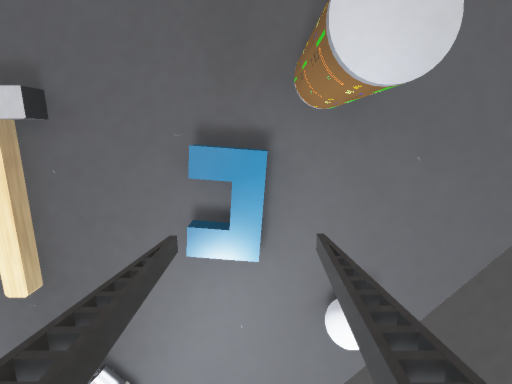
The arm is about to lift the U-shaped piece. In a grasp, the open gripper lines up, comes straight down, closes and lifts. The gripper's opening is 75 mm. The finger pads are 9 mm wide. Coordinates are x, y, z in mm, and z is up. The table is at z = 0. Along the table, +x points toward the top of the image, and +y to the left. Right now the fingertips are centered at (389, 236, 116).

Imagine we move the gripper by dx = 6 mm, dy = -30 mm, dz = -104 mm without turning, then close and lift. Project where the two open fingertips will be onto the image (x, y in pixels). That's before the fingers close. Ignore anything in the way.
(244, 192) and (329, 191)

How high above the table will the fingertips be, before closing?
12 mm

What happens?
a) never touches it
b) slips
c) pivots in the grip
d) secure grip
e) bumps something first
e

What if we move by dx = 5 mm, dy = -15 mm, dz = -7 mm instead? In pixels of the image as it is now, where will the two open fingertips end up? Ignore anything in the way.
(206, 230) and (341, 229)

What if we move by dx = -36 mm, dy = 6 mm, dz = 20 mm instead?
(158, 325) and (308, 324)

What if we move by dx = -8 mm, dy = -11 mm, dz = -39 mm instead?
(211, 232) and (321, 231)

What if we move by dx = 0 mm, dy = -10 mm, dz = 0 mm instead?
(195, 243) and (334, 242)

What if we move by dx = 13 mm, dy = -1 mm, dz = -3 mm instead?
(178, 218) and (317, 216)

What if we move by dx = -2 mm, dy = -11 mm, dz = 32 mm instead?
(181, 277) and (356, 276)

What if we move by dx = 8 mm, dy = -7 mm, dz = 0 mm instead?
(189, 230) and (329, 228)

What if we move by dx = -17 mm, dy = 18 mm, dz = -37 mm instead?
(168, 245) and (277, 244)
